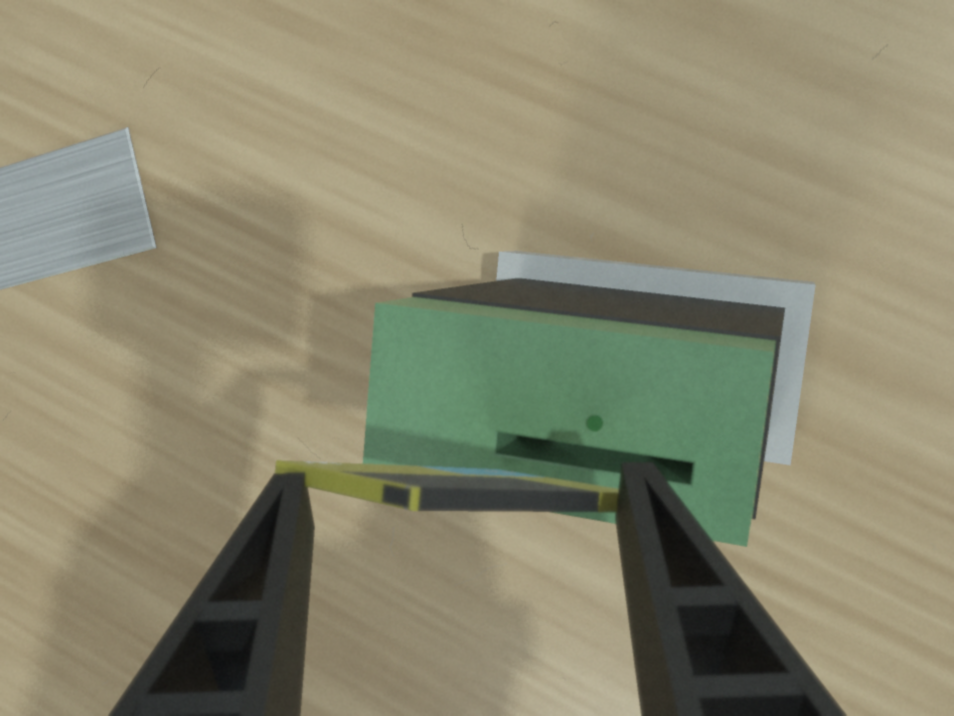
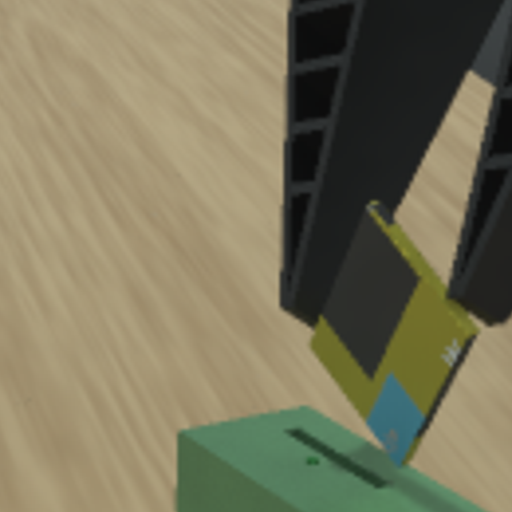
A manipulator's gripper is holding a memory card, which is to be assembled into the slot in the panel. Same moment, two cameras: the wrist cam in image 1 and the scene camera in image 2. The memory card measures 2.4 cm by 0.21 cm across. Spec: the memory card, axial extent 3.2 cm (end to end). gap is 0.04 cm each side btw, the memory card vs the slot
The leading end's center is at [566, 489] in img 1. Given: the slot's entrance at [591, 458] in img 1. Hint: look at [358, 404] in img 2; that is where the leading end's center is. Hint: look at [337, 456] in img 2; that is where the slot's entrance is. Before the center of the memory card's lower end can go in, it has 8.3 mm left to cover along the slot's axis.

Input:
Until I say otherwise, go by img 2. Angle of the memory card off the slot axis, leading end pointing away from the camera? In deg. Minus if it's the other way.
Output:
32

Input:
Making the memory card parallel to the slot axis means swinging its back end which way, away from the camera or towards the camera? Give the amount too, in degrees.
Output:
32° away

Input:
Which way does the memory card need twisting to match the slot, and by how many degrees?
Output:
Clockwise, 6°

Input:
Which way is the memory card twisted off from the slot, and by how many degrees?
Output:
Counterclockwise, 6°

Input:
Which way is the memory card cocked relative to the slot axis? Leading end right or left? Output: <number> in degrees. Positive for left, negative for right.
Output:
13

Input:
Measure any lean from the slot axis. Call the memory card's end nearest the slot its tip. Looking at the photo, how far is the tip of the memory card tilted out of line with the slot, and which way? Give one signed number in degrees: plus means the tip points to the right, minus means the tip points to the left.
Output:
-13°

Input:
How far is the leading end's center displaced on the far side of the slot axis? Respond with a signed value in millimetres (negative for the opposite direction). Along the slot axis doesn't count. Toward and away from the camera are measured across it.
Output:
0
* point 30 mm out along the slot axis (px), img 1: [532, 520]
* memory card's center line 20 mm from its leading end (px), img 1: [433, 485]
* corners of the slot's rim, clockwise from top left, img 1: [496, 432], [693, 462], [690, 485], [494, 453]
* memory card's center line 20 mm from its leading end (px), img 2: [397, 320]
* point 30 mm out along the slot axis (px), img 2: [352, 260]
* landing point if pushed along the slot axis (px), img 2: [353, 456]
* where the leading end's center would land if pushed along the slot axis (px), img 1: [580, 474]

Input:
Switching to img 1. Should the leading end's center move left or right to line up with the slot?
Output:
right
